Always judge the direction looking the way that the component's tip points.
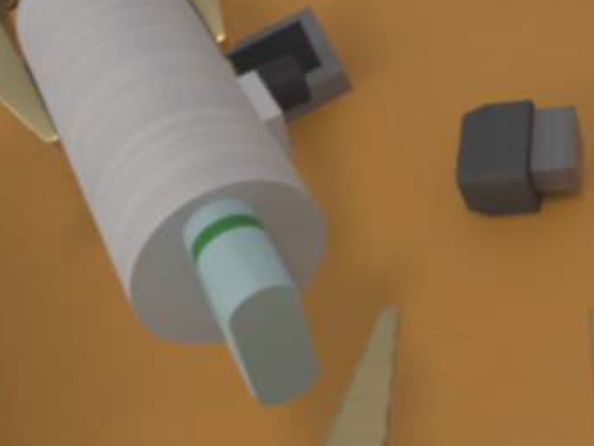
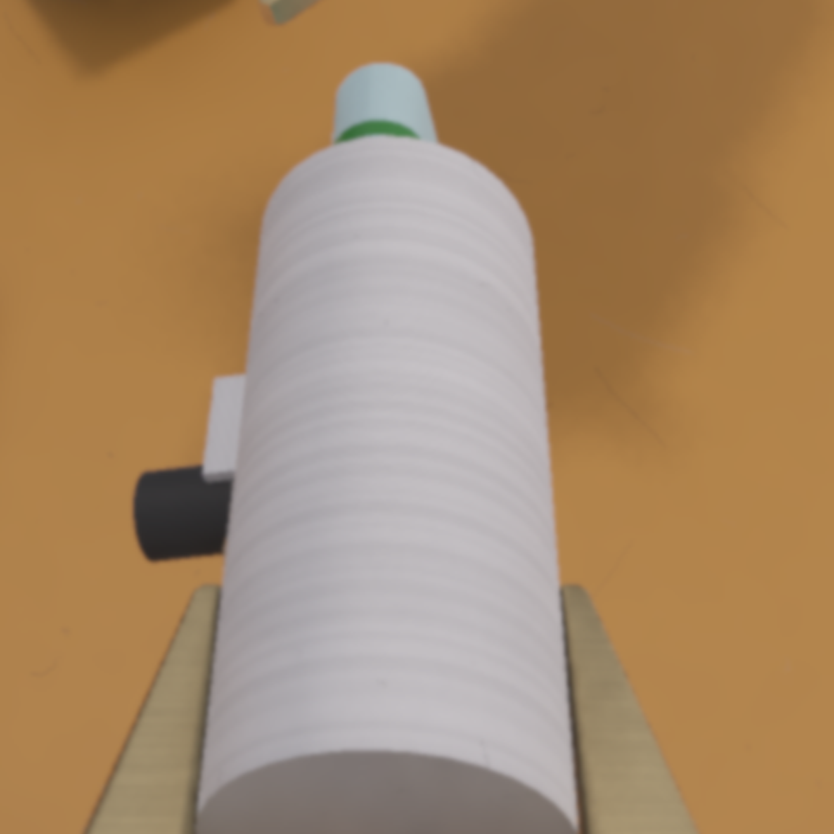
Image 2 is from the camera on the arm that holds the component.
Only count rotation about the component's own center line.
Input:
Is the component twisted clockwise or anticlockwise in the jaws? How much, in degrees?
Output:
12° anticlockwise

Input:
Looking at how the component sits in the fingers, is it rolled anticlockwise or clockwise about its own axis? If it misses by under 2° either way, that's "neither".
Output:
Anticlockwise
